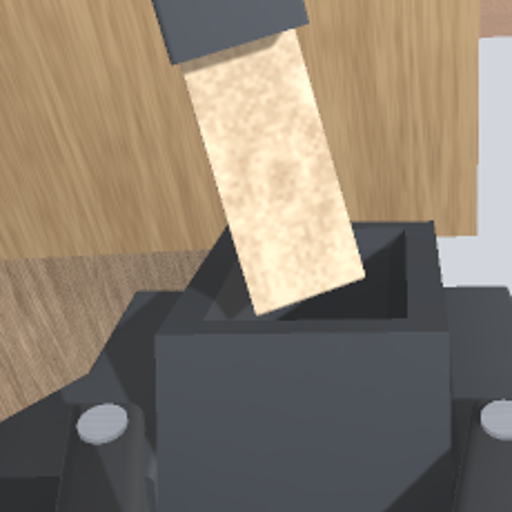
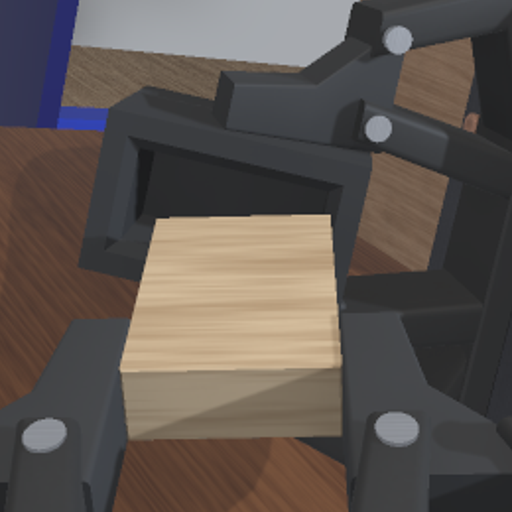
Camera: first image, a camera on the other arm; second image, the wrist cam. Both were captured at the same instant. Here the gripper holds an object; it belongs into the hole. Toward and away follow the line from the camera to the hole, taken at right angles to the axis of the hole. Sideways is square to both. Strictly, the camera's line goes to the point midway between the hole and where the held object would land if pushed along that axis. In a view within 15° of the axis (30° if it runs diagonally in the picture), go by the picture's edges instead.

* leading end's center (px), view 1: (291, 253)
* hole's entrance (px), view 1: (318, 267)
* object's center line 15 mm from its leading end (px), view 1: (252, 121)
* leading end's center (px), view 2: (245, 245)
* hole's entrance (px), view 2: (222, 218)
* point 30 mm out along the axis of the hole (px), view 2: (189, 279)
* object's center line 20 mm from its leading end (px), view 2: (238, 323)
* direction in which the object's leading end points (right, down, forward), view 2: [0.01, -0.36, 0.93]
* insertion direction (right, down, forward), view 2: [0.09, -0.10, 0.99]
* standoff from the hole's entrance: 3 mm
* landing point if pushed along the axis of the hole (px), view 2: (247, 240)
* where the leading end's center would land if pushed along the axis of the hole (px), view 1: (291, 280)
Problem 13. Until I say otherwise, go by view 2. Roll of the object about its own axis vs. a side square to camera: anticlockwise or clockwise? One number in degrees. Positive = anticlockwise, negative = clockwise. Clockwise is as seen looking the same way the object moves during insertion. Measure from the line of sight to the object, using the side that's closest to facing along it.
+7
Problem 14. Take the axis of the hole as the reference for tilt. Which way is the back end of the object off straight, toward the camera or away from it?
Away from the camera, by 12°.
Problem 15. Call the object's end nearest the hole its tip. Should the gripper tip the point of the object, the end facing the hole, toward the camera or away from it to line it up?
Away from it
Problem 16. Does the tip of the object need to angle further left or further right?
Further right
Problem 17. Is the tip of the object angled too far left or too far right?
Too far left
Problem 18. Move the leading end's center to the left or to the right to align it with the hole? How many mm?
5 mm left
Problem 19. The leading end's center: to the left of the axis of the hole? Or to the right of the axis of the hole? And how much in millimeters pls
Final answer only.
5 mm right
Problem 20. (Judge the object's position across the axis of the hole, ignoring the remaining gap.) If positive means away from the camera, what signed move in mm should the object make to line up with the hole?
-1 mm
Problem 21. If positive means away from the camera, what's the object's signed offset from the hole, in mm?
+1 mm
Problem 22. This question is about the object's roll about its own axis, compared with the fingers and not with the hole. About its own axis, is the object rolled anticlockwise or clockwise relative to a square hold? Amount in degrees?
0 degrees
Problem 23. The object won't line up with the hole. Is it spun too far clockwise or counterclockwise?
It's spun 13° too far counterclockwise.
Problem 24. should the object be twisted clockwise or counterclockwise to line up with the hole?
clockwise
